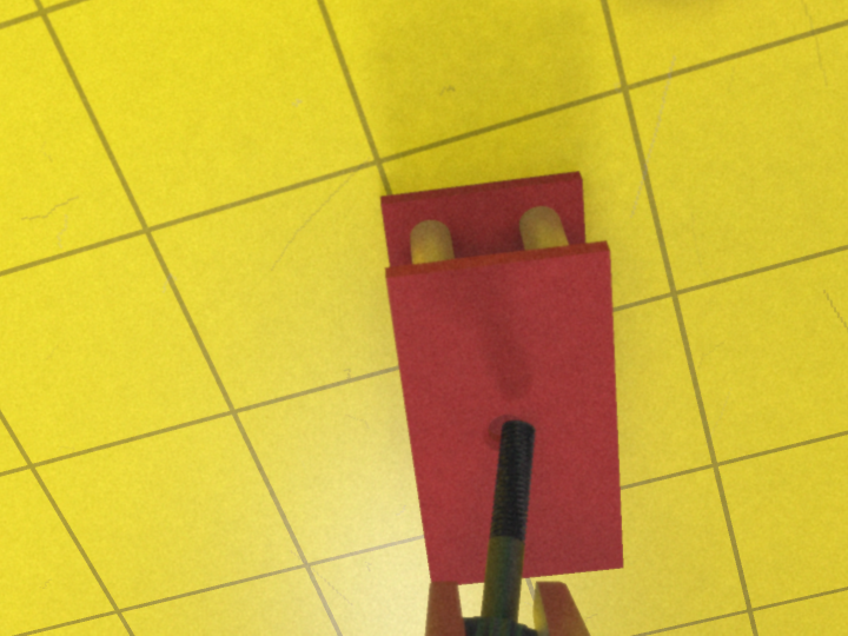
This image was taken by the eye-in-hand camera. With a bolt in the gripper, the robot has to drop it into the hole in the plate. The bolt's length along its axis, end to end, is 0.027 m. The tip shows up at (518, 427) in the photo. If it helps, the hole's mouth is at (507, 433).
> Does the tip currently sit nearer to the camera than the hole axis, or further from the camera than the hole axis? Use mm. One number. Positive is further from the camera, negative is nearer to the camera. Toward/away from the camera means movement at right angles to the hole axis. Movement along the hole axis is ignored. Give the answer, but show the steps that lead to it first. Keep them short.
Tip at (518, 427), hole at (507, 433)
Gap along the axis ≈ 3.2 mm
Pushed straight in, it lands at (515, 409)
Its miss has a component of 22.2 px nearer to the camera
Scale that way ≈ 6.66 px/mm
Offset = 22.2 / 6.66 = 3.3 mm
Answer: -3.3
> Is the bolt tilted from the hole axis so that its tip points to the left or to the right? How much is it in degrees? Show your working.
Tip at (518, 427)
20 mm back along its center line: (500, 600)
If it were straight, that would be at (546, 559)
The difference has a component of 53.2 px to the left
At about 9.89 px/mm, that's 53.2 / 9.89 = 5.4 mm
Its tail end leans asin(5.4 / 20) = 16° that way, so its tip points to the right
Answer: 16° right
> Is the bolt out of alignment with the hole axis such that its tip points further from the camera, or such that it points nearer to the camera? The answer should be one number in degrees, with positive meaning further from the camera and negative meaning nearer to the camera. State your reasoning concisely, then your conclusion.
If it were straight, the bolt would be seen about 41° from end-on
It's seen about 63° from end-on
Its tail end leans 63 - 41 = 22° further from the camera, so its tip points nearer to the camera
Answer: -22
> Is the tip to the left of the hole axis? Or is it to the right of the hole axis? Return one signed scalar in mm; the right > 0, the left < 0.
+1.4
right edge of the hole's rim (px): (525, 430)
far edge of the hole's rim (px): (510, 447)
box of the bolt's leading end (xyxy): [501, 419, 536, 435]
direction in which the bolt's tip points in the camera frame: [0.19, -0.78, 0.60]
